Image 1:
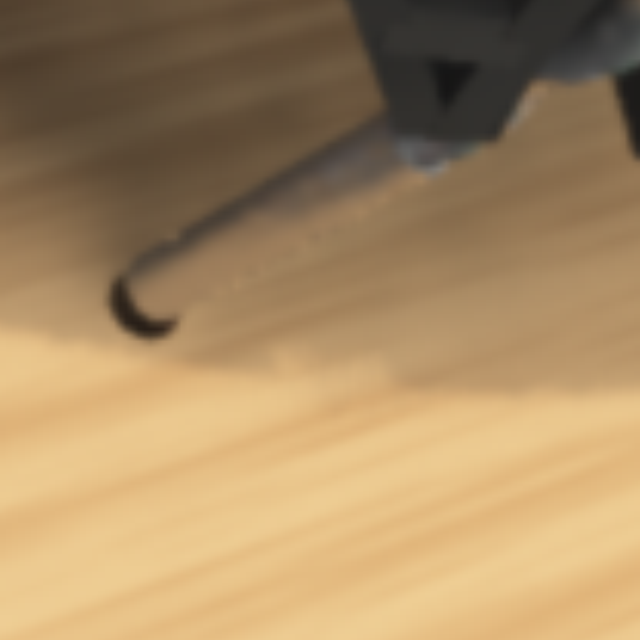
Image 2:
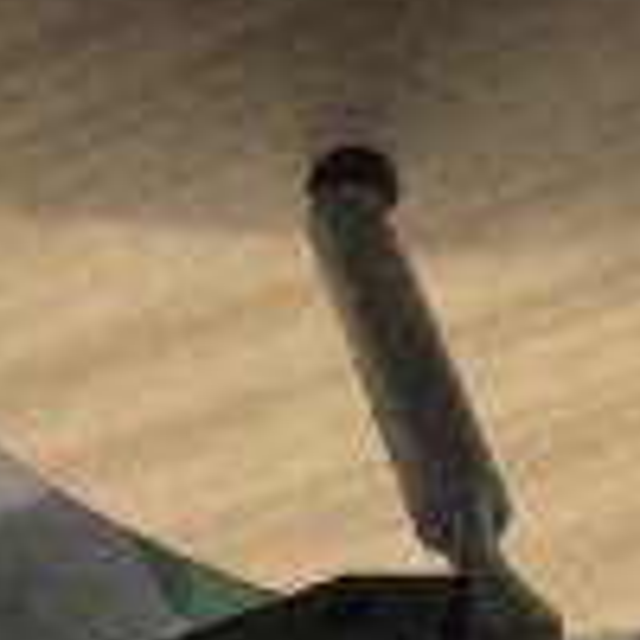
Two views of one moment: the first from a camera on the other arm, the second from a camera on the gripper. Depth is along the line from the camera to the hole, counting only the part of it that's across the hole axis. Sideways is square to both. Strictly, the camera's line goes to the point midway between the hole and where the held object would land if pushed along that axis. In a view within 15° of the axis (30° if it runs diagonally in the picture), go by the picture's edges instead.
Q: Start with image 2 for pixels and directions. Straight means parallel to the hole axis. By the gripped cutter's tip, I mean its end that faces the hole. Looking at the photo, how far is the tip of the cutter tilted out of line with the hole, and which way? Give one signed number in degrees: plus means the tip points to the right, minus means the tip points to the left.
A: -15°

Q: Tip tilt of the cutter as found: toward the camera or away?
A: As found, the tip is tilted 2° toward the camera.
